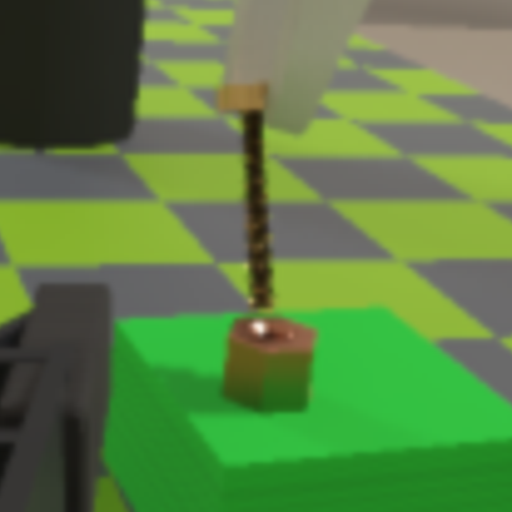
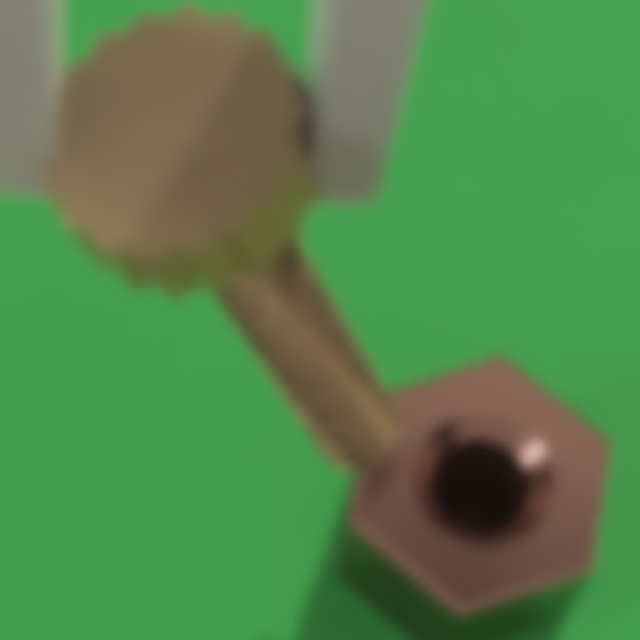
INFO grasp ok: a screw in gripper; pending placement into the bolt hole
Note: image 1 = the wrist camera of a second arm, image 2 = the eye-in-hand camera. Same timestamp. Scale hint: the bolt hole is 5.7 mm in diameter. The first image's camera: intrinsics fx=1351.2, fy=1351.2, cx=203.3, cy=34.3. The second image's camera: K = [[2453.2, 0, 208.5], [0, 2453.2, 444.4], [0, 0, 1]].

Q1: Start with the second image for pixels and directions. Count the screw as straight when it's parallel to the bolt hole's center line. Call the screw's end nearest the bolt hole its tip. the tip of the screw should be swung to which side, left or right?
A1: left
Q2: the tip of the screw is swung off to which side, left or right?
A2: right
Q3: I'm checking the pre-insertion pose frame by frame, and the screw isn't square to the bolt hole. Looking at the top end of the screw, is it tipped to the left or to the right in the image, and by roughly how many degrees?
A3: To the left, about 17°
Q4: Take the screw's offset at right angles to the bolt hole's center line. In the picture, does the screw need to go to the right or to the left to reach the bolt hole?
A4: It needs to go to the right.
